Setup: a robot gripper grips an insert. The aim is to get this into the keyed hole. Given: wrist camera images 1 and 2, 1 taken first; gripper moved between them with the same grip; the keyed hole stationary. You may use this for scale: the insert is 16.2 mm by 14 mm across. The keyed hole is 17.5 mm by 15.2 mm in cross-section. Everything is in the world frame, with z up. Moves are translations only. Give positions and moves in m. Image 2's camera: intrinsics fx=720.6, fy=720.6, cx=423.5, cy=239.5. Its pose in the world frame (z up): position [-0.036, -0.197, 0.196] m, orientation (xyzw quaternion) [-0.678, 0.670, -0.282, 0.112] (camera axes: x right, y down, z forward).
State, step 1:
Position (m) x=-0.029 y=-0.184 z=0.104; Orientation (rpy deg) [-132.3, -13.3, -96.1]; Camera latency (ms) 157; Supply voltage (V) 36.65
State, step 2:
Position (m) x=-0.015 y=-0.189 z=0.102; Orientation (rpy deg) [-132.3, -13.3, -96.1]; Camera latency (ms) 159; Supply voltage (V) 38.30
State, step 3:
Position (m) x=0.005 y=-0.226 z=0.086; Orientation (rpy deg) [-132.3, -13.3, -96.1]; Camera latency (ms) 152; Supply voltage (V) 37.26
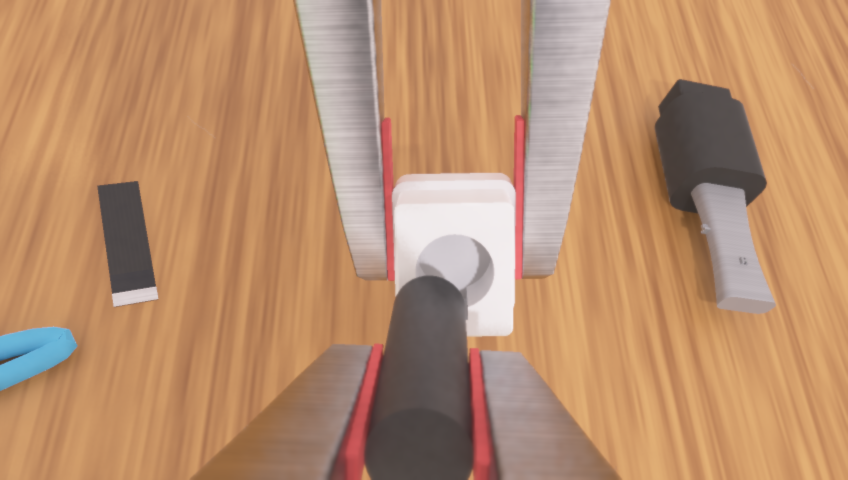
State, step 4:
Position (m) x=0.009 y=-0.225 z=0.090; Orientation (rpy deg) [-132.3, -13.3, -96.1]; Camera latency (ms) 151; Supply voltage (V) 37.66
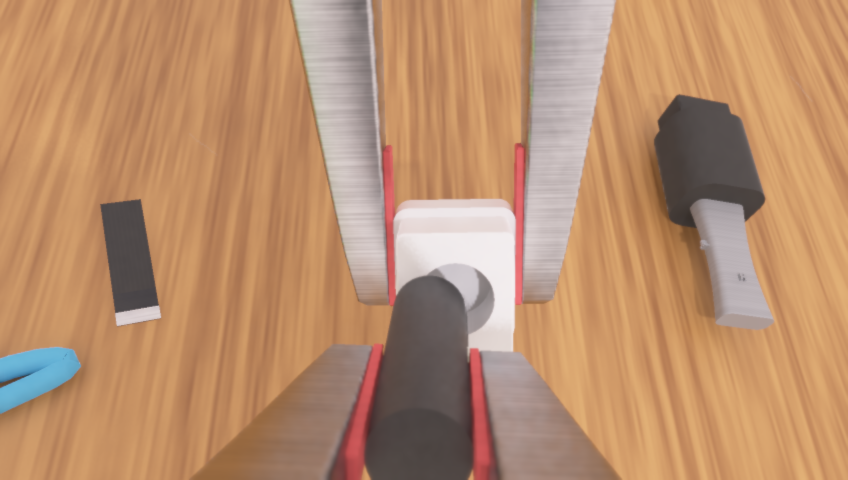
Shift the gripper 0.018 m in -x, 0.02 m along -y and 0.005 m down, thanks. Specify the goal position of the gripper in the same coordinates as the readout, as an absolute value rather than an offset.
x=-0.009 y=-0.245 z=0.085
